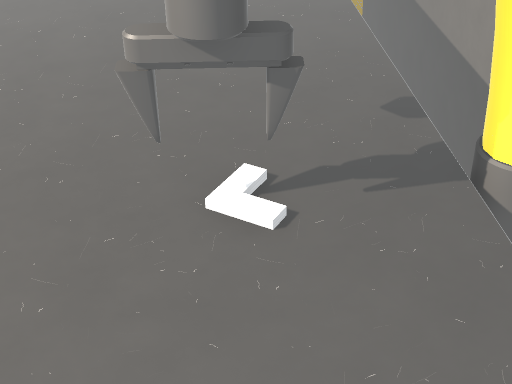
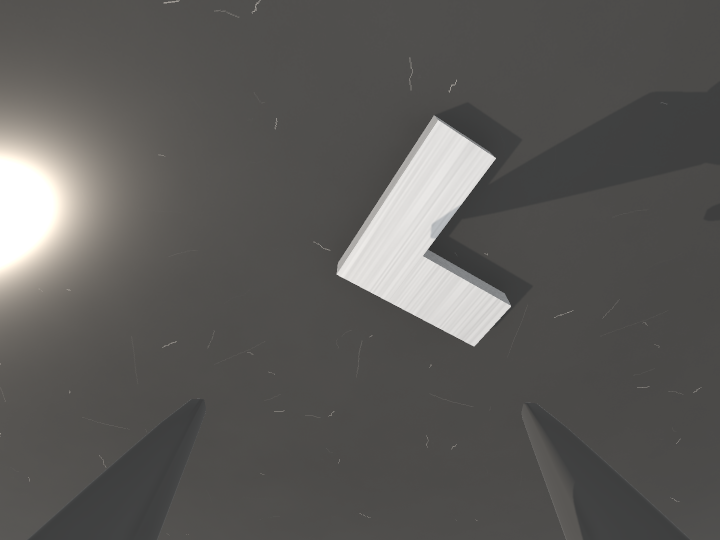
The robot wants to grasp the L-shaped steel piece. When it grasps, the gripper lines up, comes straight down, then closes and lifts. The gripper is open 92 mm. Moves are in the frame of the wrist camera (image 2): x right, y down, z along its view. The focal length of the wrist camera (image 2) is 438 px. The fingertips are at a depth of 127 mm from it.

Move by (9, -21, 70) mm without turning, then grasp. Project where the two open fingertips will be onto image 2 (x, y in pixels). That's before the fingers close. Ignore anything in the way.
(281, 310) and (485, 312)

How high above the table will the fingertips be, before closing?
4 mm

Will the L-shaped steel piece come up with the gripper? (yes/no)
no

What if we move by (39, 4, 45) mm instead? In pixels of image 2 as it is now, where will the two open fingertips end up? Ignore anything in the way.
(345, 380) and (580, 383)

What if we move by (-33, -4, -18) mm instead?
(47, 409) and (416, 413)

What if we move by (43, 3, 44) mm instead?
(354, 377) and (591, 380)
